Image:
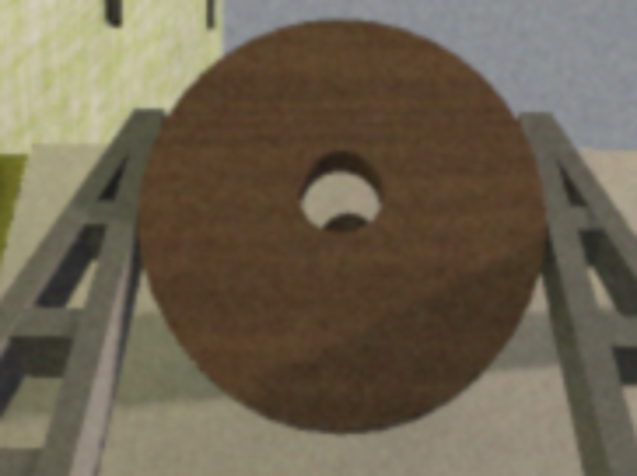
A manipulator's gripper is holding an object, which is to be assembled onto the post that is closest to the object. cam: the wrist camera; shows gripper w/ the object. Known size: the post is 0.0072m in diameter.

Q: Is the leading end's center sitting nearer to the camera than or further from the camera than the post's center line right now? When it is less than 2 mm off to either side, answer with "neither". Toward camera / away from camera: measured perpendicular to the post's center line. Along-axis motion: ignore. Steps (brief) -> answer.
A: Leading end at [340, 211], post at [348, 244]
Gap along the axis ≈ 3.0 mm
Pushed straight on, it lands at [340, 220]
Its miss has a component of 23.5 px further from the camera
Scale that way ≈ 8.99 px/mm
Offset = 23.5 / 8.99 = 2.6 mm
=> further
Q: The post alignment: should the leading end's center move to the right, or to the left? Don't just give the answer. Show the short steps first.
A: Leading end at [340, 211], post at [348, 244]
Gap along the axis ≈ 3.0 mm
Pushed straight on, it lands at [340, 220]
Its miss has a component of 8.6 px to the left
Scale that way ≈ 8.84 px/mm
Offset = 8.6 / 8.84 = 1.0 mm
=> right
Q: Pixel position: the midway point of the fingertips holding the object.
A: [341, 127]
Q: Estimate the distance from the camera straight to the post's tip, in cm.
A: 9.8 cm
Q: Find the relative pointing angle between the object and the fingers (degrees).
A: 72°
